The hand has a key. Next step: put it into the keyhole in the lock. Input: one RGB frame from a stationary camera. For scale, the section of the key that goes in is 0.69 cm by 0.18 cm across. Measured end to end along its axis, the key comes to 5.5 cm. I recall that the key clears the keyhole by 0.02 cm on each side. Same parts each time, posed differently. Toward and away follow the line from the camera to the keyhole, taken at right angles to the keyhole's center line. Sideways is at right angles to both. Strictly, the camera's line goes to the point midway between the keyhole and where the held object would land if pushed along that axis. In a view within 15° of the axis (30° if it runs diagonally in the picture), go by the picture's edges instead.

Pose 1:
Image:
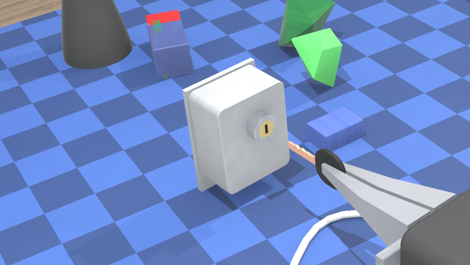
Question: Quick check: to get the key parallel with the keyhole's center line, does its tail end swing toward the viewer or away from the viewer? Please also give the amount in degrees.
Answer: 0°

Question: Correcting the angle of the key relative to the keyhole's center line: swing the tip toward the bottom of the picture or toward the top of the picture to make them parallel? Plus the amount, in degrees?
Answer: 0°
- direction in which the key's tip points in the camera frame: [-0.60, -0.39, 0.70]

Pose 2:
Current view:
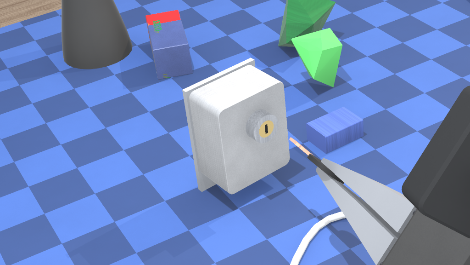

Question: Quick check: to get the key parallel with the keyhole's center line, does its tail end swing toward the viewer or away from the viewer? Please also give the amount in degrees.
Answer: 5° away

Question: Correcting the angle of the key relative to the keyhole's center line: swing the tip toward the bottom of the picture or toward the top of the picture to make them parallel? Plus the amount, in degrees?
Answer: 6° down
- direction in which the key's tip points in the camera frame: [-0.49, -0.45, 0.75]

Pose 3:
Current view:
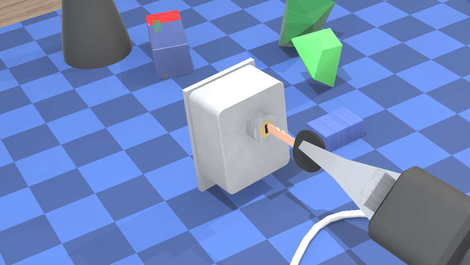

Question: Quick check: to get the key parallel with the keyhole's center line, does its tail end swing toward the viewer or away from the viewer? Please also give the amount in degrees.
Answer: 2° toward

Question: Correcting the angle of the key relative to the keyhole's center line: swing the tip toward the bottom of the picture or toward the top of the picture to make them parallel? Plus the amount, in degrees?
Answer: 0°
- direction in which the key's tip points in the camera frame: [-0.61, -0.41, 0.67]

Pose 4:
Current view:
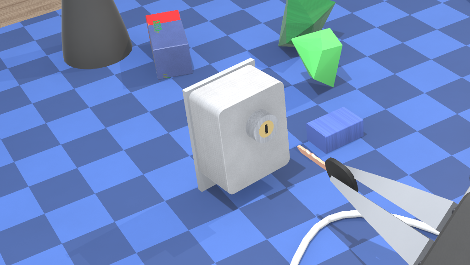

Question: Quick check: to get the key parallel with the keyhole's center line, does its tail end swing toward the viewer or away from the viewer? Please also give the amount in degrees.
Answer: 2° toward

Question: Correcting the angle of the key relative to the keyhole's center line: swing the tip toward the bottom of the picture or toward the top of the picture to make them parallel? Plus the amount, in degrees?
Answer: 3° down
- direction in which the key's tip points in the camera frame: [-0.60, -0.45, 0.66]
